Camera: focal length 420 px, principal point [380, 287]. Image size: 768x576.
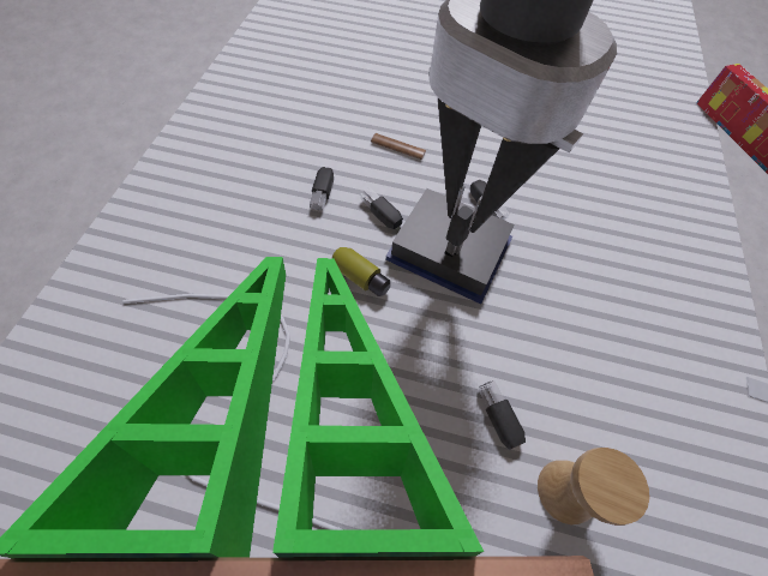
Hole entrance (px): [451, 249]
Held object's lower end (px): [453, 248]
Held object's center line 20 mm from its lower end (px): [458, 233]
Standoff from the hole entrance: 0.02 cm
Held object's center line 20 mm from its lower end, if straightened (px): [458, 233]
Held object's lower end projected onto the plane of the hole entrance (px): [453, 248]

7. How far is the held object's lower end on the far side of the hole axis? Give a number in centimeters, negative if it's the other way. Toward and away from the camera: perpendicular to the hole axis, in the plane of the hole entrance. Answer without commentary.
0.16

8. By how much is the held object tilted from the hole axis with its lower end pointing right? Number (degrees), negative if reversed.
0
